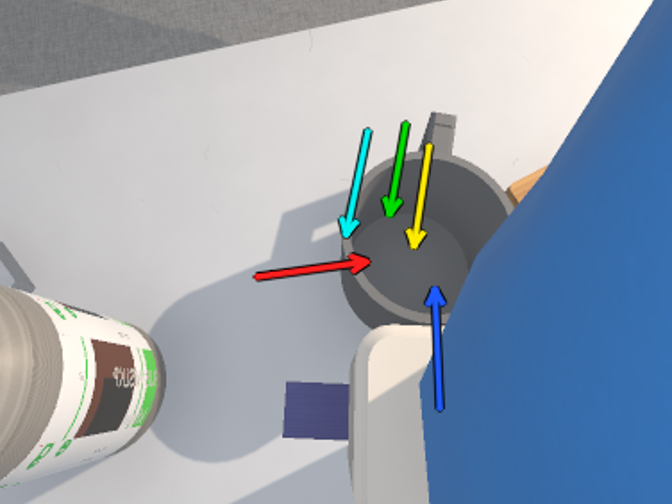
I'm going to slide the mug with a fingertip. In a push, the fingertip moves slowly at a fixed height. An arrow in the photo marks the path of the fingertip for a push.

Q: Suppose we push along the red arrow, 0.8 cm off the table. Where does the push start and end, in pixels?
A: From (257, 276) to (366, 261)

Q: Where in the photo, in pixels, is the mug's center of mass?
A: (417, 245)

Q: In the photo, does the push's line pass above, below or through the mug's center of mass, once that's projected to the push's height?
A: Through it

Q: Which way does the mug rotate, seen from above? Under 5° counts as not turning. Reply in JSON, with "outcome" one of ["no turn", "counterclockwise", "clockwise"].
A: {"outcome": "no turn"}
